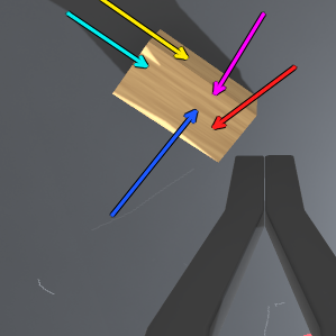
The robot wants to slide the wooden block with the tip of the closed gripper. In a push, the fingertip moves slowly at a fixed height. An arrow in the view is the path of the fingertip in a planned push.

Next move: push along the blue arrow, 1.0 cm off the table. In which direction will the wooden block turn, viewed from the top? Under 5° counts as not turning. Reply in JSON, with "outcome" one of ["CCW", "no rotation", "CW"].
{"outcome": "CCW"}
